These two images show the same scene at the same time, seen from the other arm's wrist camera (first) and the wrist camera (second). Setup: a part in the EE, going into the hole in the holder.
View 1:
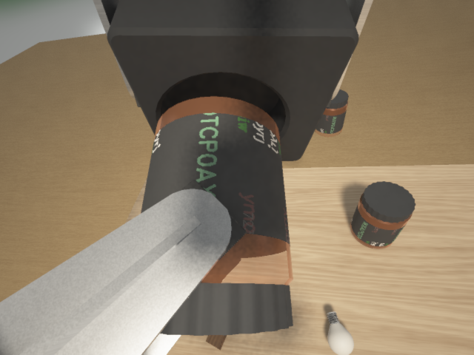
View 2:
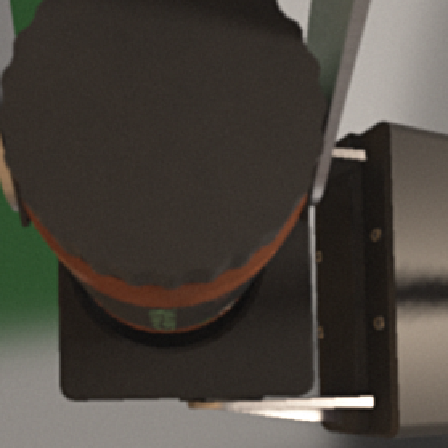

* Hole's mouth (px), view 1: (223, 126)
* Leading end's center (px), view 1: (218, 137)
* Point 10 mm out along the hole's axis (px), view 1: (223, 142)
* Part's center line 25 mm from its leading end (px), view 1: (217, 182)
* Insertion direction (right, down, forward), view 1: [-0.01, -0.90, 0.44]
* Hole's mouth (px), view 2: (166, 255)
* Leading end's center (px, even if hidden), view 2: (166, 242)
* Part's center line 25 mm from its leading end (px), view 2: (165, 217)
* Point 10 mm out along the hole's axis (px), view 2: (166, 247)
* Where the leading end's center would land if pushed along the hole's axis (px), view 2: (166, 248)
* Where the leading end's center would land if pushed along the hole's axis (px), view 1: (219, 126)
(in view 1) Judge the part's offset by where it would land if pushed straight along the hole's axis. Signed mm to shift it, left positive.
-2 mm
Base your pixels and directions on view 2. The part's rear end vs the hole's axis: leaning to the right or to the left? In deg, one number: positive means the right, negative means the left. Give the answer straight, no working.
0
